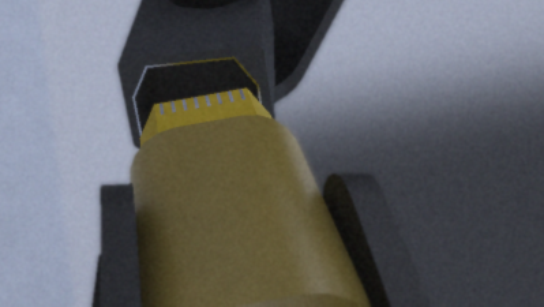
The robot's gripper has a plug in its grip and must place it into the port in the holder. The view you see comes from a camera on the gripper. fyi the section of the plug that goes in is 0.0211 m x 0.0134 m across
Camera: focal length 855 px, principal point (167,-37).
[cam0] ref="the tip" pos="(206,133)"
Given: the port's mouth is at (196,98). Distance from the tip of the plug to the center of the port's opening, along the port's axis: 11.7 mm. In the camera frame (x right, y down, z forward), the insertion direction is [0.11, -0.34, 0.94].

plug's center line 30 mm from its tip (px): (235,249)
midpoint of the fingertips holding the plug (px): (227,207)
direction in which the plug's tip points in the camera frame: [-0.08, -0.30, 0.95]
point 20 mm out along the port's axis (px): (186,163)
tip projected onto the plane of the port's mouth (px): (210,97)
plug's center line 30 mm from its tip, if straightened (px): (190,256)
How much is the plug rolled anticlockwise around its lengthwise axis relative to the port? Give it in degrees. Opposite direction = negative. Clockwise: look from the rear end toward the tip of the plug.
-1
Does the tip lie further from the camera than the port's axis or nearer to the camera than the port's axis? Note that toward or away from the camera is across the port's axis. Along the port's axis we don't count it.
nearer
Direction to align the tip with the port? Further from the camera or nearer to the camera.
further
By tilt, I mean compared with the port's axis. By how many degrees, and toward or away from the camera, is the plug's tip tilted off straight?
3 degrees, away from the camera.
